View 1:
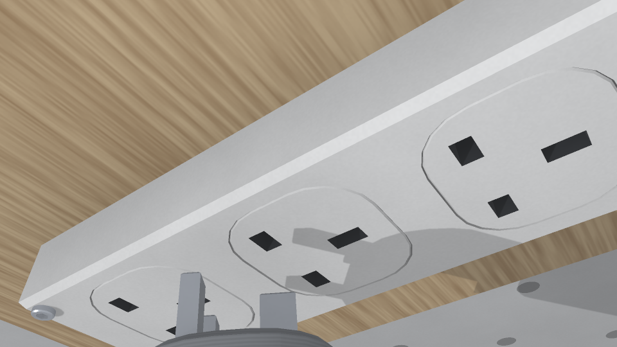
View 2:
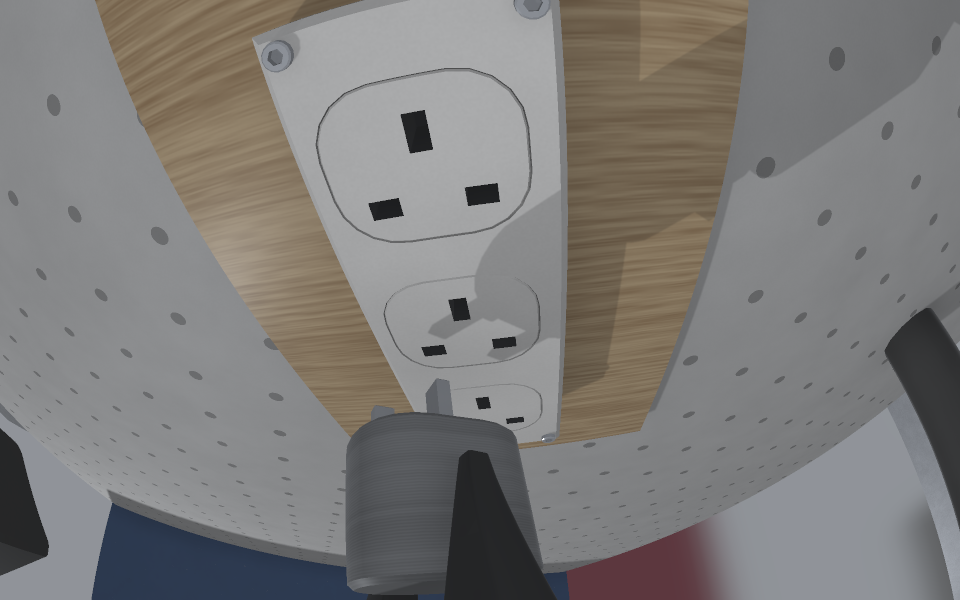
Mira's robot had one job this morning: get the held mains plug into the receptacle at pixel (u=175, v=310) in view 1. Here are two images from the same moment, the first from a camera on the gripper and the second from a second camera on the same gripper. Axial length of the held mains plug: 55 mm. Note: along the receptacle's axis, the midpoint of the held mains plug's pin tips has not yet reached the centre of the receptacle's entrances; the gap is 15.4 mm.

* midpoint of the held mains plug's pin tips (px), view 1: [244, 297]
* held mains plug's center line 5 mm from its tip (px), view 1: [244, 318]
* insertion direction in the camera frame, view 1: [-0.02, -0.74, 0.67]
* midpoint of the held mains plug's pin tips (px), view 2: [427, 399]
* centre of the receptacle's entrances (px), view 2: [485, 412]
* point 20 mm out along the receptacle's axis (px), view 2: [488, 459]
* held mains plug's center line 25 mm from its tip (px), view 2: [434, 477]
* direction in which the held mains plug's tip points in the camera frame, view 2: [-0.14, -0.70, 0.70]
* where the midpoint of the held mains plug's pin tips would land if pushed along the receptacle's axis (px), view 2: [429, 357]
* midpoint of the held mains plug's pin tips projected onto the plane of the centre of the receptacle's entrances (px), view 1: [248, 241]

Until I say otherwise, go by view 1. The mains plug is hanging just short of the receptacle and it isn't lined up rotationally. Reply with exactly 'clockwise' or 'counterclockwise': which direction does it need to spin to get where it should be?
counterclockwise

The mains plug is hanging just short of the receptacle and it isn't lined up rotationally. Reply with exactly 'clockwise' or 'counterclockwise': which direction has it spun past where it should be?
clockwise

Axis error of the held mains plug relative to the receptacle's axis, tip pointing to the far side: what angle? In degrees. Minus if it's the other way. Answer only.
-4

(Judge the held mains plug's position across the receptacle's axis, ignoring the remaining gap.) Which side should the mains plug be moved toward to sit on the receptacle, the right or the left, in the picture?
left

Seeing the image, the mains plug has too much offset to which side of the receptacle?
The right

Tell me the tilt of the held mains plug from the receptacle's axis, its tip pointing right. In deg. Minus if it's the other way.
-4

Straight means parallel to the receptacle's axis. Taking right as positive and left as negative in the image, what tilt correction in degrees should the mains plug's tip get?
4°

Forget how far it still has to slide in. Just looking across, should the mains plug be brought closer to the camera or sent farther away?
farther away

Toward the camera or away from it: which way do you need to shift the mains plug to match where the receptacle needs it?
Away

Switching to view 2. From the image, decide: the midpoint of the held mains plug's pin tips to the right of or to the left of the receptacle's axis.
left
